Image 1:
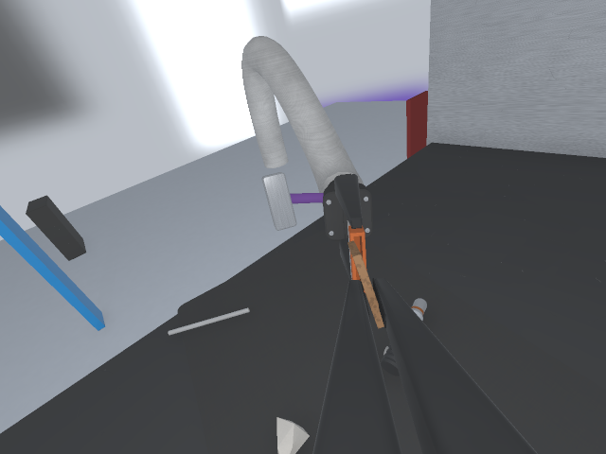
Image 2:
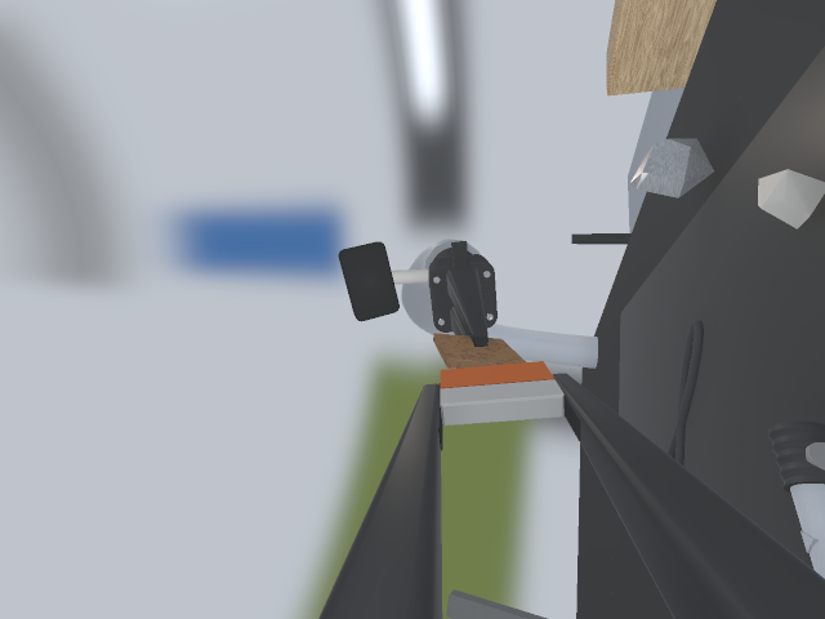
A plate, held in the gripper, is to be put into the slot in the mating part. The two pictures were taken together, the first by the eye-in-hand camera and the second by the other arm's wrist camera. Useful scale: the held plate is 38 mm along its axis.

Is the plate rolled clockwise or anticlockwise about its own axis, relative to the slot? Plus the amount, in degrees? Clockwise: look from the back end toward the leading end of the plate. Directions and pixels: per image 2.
15 deg anticlockwise
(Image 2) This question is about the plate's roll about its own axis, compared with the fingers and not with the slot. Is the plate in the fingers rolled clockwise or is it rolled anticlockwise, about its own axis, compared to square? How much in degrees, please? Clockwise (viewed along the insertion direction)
15 deg anticlockwise
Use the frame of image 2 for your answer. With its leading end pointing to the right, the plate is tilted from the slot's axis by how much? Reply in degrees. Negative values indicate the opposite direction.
11
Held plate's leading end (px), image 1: (360, 270)
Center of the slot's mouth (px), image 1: (359, 264)
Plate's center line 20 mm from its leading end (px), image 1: (364, 280)
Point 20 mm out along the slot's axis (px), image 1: (362, 279)
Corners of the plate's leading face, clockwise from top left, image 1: (347, 242), (353, 240), (373, 297), (367, 299)
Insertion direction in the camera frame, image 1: [0.07, -0.31, 0.95]
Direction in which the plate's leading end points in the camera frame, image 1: [0.07, -0.12, 0.99]
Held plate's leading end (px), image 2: (489, 366)
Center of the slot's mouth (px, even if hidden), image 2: (491, 375)
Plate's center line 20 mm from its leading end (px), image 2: (476, 350)
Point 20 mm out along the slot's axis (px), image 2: (486, 356)
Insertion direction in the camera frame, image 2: [-0.05, 0.28, -0.96]
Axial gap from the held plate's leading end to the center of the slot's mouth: 8.2 mm
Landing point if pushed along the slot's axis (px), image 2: (491, 375)
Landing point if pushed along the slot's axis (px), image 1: (359, 264)
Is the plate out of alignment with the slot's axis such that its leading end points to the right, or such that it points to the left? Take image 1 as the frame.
Left
